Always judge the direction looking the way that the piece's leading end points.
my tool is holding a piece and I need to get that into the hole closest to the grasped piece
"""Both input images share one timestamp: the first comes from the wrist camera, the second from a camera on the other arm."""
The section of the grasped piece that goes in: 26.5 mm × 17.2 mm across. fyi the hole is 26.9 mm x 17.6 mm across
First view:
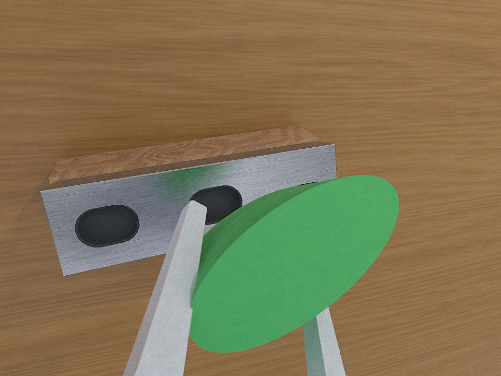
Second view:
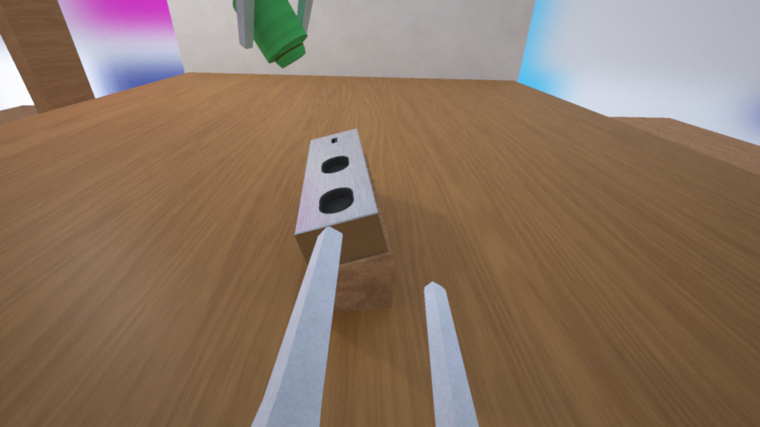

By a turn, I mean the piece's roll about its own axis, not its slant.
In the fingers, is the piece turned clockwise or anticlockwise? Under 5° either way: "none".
Clockwise
